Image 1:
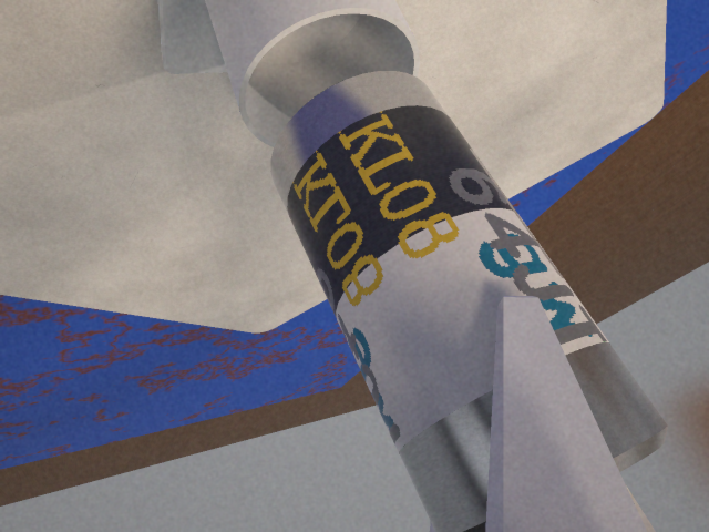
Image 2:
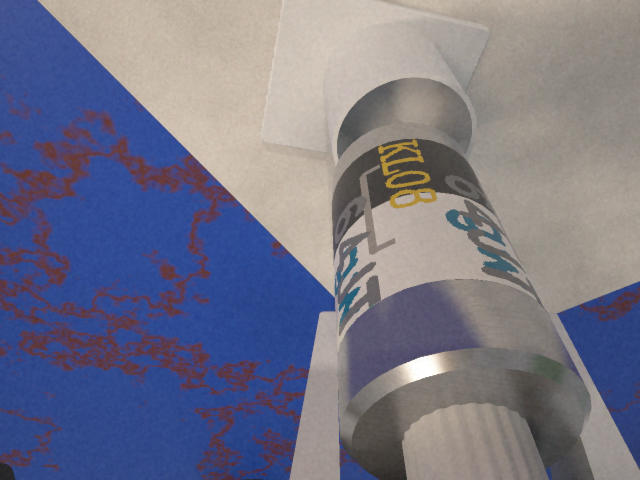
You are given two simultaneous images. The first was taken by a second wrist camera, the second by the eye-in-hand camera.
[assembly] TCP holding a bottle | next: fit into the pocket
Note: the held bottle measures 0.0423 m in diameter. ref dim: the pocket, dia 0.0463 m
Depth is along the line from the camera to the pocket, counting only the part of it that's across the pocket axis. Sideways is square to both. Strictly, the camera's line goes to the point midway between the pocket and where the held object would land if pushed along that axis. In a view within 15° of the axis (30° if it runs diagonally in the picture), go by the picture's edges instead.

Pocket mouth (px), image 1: [332, 90]
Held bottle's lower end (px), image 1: [352, 140]
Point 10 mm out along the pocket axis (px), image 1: [344, 119]
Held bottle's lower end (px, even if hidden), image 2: [399, 183]
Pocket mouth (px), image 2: [404, 142]
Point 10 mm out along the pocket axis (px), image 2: [410, 158]
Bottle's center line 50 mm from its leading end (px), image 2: [427, 295]
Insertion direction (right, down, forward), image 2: [-0.06, -0.67, 0.74]
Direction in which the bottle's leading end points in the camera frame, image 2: [0.00, -0.60, 0.80]
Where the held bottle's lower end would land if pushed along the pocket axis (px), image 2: [387, 147]
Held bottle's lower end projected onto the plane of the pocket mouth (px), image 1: [325, 76]

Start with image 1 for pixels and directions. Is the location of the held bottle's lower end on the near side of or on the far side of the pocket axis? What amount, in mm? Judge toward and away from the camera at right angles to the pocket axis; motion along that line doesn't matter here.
Near side, 6 mm

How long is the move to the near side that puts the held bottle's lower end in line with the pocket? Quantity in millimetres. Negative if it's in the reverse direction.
-6

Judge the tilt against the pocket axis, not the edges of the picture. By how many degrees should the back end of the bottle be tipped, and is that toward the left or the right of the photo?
6°, toward the left.

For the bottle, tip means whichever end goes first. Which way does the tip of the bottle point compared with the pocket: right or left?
Left

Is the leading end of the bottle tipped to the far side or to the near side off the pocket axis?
Far side

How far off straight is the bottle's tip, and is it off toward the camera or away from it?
2°, away from the camera

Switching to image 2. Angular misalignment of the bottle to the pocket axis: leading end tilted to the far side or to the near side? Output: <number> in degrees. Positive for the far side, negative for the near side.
6

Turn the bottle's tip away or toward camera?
toward
